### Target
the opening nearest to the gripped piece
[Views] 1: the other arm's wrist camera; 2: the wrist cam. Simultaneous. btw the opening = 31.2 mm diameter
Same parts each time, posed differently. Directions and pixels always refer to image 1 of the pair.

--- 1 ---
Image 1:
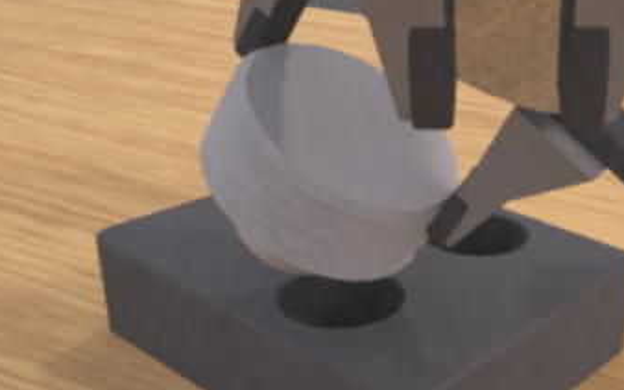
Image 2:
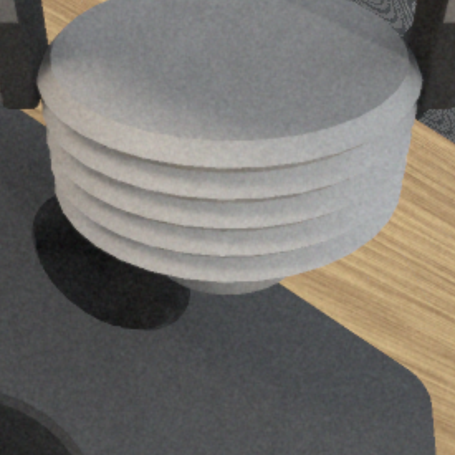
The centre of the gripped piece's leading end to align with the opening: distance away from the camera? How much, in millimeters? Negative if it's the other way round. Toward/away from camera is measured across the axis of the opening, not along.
-9

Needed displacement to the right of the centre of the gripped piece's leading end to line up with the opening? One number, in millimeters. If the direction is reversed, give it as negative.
13

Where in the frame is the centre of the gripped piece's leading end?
x=289, y=230

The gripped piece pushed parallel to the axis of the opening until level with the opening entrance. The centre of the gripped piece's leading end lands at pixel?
x=291, y=281

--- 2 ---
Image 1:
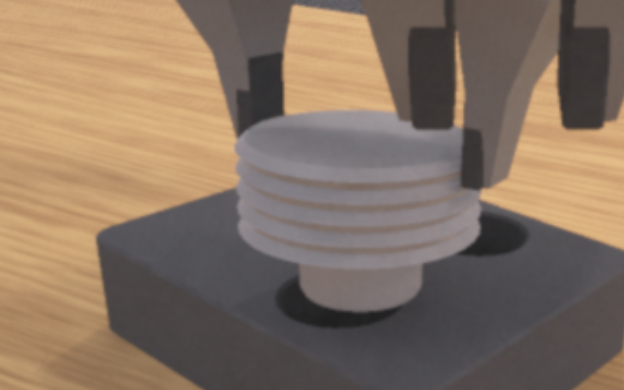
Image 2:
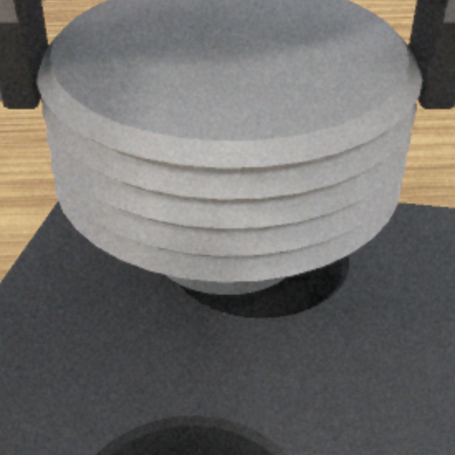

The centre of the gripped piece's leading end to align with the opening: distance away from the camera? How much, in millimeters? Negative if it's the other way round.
3

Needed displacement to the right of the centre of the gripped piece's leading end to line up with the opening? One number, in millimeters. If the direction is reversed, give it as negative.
-5

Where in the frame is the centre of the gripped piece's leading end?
x=361, y=286

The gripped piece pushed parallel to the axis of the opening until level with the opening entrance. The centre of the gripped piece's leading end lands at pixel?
x=361, y=301
